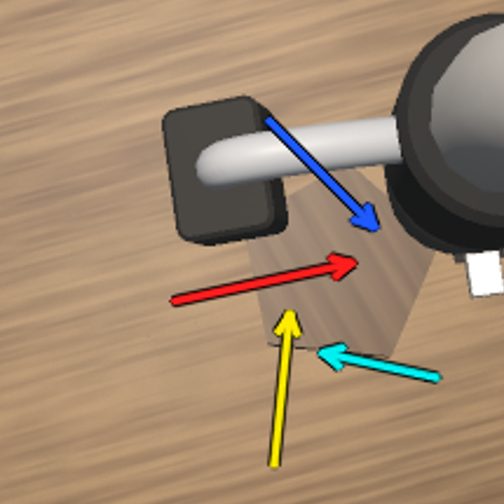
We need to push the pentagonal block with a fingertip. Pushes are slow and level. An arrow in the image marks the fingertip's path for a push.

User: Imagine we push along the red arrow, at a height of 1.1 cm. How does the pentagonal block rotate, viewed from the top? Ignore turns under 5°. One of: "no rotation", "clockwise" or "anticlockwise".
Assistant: no rotation
